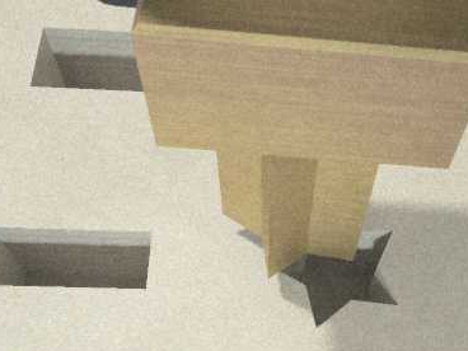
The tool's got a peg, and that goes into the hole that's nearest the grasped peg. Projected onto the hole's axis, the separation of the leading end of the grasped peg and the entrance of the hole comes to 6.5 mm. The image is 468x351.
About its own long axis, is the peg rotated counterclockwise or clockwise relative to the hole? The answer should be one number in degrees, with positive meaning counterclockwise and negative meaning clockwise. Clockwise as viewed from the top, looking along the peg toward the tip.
-3
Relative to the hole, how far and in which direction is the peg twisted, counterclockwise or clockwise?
It's twisted 3° clockwise.
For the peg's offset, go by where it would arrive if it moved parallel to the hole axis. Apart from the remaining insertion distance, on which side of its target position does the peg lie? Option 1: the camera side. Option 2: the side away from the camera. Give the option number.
2
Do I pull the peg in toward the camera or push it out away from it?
Pull it in toward the camera, 7.7 mm.
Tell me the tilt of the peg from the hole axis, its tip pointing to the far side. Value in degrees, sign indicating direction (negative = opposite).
-1
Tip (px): (295, 219)
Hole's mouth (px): (337, 265)
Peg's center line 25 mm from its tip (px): (300, 158)
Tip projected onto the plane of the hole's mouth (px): (294, 232)
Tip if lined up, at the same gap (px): (340, 253)
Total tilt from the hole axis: 1 deg
